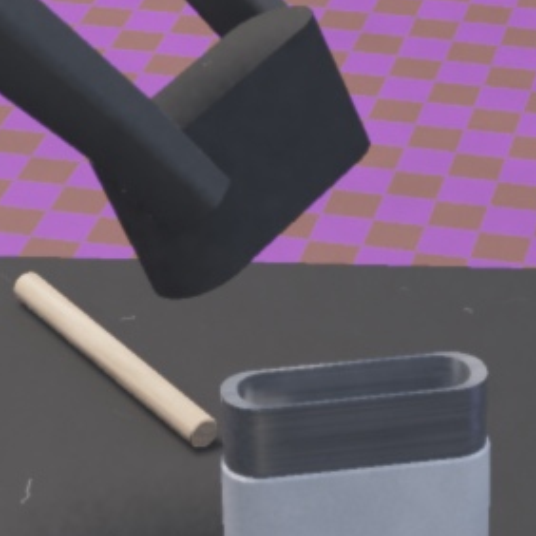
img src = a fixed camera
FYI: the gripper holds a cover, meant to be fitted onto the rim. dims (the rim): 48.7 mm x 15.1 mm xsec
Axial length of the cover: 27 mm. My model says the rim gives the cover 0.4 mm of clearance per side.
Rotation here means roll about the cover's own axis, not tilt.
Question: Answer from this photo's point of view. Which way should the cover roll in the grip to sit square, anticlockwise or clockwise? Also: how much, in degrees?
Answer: 26.4 degrees anticlockwise
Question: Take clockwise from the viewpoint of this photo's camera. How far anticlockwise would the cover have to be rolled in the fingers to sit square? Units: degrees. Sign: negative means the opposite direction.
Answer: +26.4
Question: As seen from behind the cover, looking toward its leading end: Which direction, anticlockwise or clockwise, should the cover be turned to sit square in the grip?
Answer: anticlockwise
